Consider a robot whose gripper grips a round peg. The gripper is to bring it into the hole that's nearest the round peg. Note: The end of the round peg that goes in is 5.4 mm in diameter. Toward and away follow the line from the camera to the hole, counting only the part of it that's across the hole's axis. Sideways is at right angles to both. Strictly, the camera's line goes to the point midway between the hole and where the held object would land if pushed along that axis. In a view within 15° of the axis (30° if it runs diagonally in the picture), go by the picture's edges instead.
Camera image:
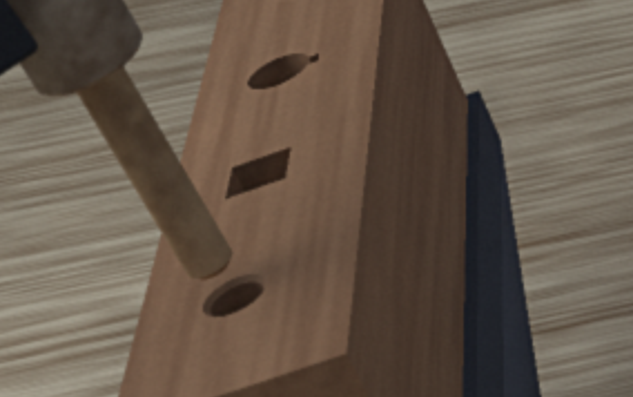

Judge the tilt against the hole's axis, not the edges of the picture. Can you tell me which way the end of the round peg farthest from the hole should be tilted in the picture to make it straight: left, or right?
Right

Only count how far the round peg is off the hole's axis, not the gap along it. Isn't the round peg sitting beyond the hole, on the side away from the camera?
Yes

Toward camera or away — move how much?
2.4 mm toward the camera.

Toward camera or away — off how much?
2.4 mm away from the camera.

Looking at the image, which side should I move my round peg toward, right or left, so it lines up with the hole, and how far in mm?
Right, 0.6 mm

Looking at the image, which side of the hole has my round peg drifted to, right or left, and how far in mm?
Left, 0.6 mm

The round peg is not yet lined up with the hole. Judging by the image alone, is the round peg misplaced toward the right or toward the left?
Toward the left
